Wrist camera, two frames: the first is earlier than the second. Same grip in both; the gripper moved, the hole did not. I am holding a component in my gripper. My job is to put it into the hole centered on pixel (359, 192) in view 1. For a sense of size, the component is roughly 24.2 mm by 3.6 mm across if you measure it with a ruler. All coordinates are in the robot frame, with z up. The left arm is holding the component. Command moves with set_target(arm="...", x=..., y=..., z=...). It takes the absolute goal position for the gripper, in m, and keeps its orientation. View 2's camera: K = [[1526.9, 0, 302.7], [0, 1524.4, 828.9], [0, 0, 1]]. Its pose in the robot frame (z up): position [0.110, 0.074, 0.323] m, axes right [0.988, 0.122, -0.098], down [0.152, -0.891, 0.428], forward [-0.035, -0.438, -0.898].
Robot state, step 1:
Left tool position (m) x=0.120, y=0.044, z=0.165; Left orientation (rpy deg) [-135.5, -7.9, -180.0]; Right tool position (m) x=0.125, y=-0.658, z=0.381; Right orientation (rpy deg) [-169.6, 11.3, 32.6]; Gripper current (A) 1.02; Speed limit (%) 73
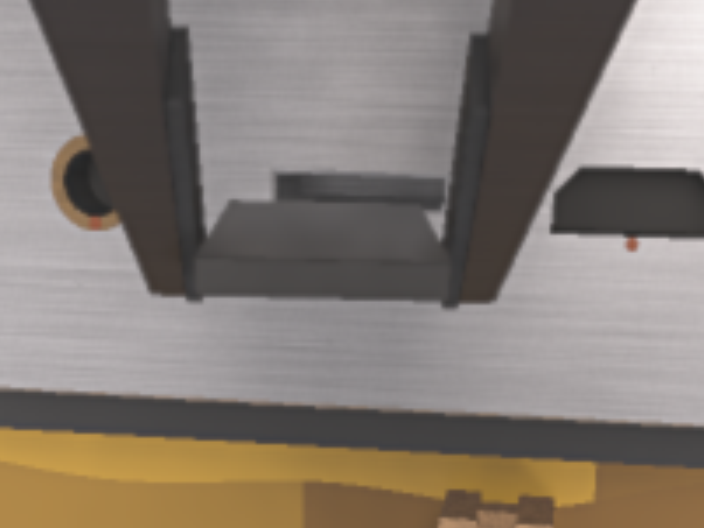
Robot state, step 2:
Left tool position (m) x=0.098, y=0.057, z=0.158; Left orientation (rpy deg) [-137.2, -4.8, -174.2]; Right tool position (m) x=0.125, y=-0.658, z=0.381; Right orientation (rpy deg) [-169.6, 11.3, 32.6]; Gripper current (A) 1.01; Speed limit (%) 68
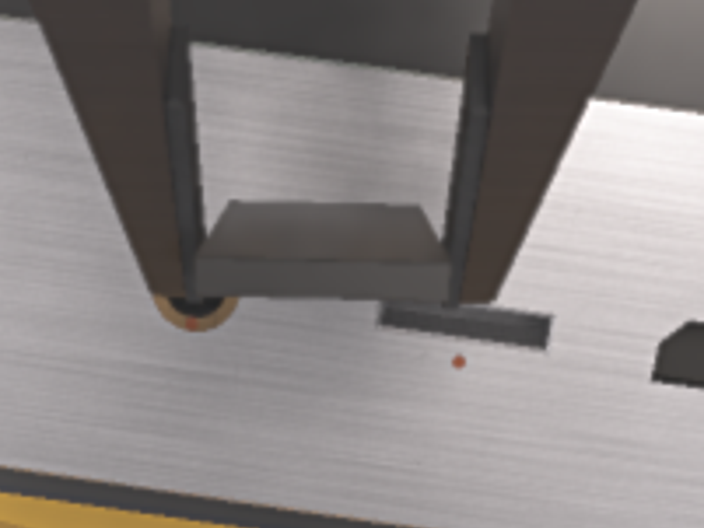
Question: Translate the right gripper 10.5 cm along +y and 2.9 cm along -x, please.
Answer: set_target(arm="right", x=0.096, y=-0.553, z=0.381)
